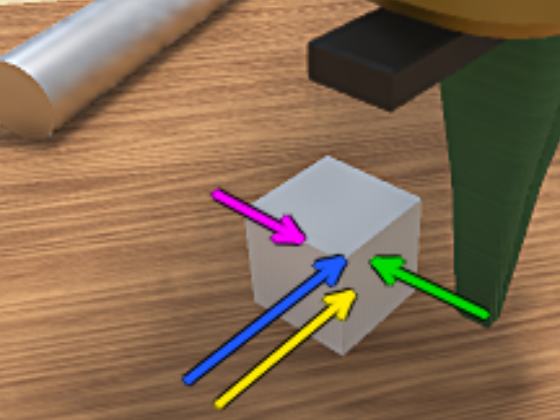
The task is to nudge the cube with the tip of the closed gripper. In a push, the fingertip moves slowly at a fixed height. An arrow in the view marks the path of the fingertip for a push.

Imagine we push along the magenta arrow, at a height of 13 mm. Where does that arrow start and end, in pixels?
From (216, 194) to (299, 238)

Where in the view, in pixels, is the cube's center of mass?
(334, 252)

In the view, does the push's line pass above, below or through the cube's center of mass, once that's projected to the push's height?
Through it

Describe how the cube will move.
It slides along with almost no turn.
